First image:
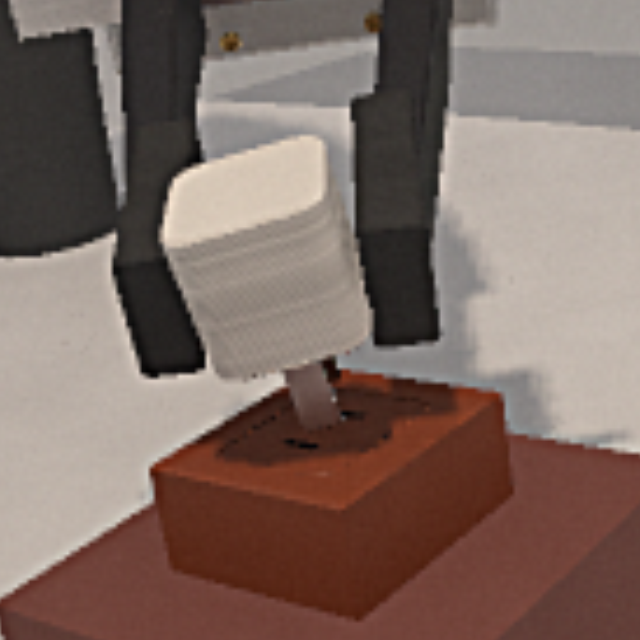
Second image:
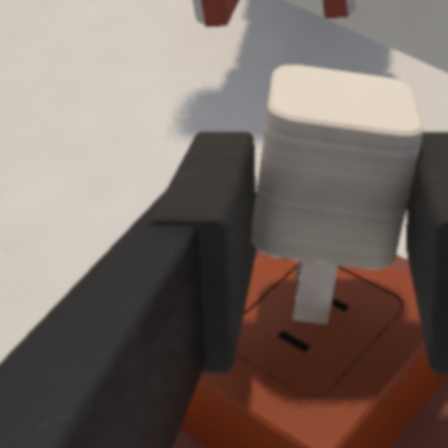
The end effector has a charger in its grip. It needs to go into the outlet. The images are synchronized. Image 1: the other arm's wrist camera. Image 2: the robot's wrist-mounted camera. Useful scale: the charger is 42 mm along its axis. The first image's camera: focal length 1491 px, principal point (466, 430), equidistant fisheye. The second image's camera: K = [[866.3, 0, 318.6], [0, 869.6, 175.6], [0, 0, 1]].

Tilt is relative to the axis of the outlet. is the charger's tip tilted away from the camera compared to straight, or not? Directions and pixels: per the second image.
no
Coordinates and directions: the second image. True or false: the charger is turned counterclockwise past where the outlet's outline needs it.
True
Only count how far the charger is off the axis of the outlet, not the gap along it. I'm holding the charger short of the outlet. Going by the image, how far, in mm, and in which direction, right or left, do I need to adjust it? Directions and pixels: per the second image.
0.7 mm, right
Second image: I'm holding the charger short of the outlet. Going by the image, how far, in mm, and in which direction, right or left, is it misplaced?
0.7 mm, left
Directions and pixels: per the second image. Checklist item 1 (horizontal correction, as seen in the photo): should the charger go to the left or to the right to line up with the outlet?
Right
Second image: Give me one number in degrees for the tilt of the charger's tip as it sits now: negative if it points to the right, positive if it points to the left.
+9°
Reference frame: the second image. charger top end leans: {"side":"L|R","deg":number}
{"side":"R","deg":9}
